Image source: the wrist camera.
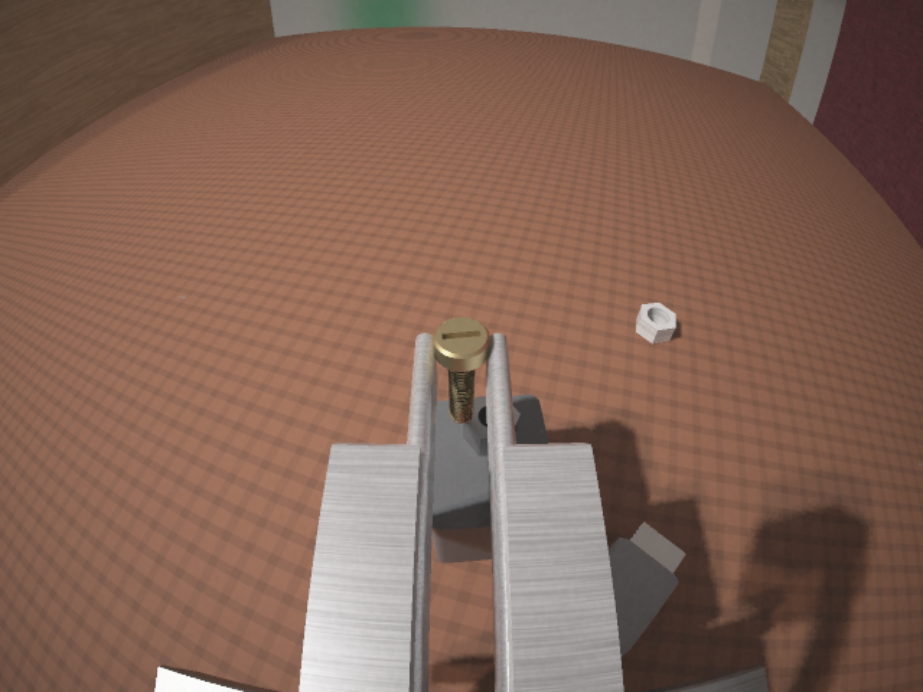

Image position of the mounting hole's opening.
[492, 416]

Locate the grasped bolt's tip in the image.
[461, 414]

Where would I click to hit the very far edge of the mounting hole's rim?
[492, 404]

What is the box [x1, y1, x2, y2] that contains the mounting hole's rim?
[478, 404, 506, 428]

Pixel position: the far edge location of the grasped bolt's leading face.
[462, 404]

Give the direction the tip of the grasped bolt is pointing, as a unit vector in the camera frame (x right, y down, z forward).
[0.00, 0.67, 0.74]

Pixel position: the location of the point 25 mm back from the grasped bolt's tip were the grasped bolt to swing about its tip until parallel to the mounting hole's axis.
[461, 346]

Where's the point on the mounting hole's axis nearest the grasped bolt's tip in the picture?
[492, 413]

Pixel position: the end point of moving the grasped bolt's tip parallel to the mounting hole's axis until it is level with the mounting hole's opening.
[461, 416]

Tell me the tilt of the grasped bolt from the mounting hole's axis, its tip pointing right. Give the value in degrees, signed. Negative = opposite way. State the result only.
0

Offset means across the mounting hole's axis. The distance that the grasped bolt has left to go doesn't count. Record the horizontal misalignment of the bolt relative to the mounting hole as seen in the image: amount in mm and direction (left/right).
7.6 mm left
